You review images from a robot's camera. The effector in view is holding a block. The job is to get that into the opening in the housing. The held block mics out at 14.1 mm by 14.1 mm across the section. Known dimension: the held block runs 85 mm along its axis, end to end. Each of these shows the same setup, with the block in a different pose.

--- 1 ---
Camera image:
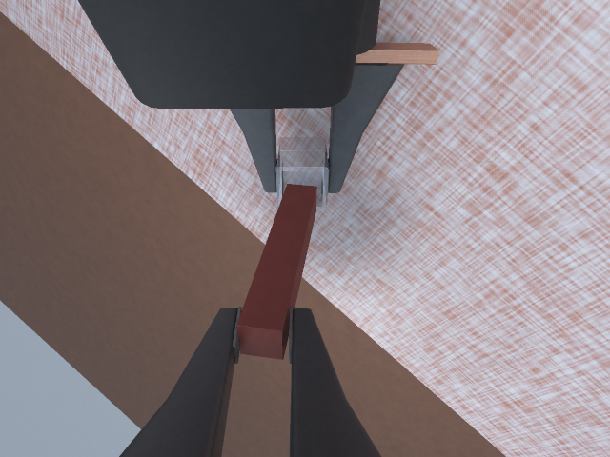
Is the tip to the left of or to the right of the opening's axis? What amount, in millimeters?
0 mm
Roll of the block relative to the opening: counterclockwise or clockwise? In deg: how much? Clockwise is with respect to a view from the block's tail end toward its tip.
0°
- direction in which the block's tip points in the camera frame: [0.15, -0.59, 0.79]

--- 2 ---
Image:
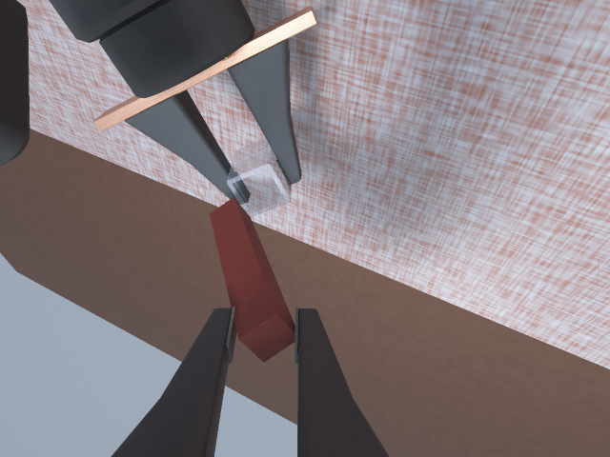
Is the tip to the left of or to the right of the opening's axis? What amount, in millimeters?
11 mm left
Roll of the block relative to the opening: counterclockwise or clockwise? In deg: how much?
4° counterclockwise
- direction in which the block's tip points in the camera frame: [-0.30, -0.47, 0.83]

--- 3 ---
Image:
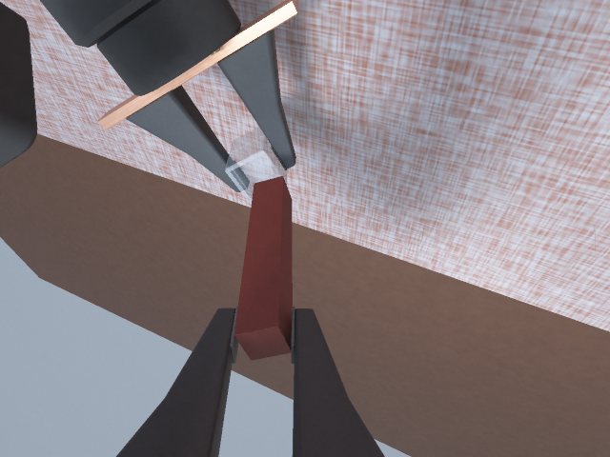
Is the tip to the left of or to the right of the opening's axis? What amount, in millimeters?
9 mm right
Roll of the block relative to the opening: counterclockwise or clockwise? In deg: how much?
12° clockwise
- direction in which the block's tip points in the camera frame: [-0.03, -0.63, 0.78]

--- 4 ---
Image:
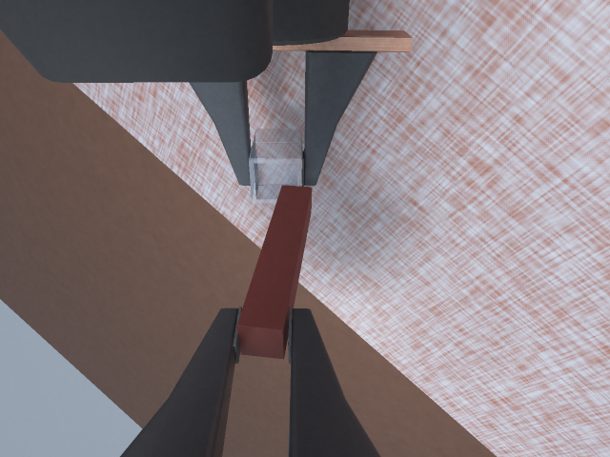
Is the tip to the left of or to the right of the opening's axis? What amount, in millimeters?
10 mm right
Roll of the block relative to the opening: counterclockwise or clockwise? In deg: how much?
0°
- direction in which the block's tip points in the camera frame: [0.11, -0.58, 0.80]
